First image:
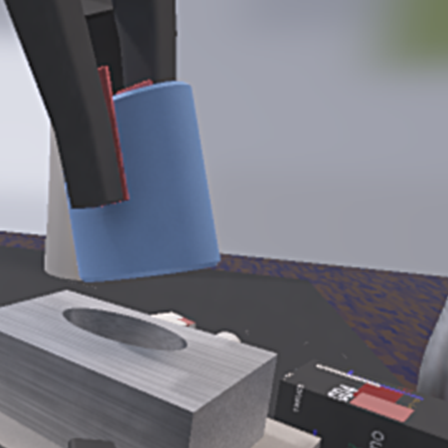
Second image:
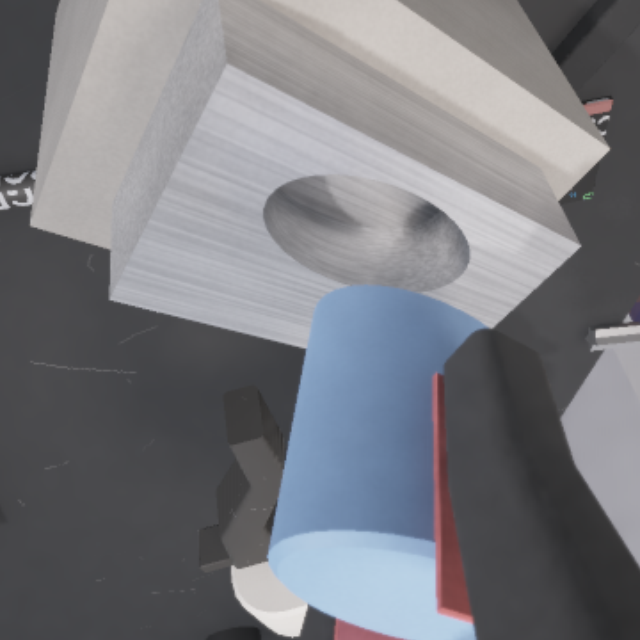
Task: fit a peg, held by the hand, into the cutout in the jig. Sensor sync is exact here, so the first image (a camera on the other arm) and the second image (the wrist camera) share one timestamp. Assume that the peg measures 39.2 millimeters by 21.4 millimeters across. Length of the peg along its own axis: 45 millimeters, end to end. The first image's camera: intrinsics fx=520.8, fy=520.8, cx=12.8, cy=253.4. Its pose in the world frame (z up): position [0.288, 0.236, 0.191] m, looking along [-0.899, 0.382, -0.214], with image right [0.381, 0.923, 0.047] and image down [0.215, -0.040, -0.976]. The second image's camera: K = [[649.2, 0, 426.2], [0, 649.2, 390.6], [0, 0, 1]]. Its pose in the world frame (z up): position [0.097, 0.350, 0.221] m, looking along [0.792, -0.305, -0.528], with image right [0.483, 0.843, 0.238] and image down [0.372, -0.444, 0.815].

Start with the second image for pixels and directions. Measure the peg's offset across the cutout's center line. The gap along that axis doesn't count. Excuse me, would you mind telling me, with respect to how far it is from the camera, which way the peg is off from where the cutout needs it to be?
Too far from the camera
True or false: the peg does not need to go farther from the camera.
True
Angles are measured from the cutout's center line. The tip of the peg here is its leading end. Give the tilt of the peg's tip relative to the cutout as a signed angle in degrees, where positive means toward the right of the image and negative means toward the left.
+11.3°
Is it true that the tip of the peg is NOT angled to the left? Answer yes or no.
yes
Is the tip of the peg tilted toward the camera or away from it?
away
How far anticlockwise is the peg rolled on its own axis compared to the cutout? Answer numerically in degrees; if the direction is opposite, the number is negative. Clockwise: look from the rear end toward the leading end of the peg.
3.5
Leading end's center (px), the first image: [145, 273]
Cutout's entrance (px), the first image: [120, 326]
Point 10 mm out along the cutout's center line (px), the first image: [123, 293]
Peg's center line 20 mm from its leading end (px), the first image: [133, 198]
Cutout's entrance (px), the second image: [375, 240]
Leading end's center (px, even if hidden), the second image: [425, 349]
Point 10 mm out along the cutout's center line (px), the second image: [387, 284]
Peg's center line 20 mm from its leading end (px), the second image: [425, 442]
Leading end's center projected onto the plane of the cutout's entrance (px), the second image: [401, 270]
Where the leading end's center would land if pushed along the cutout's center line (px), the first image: [138, 338]
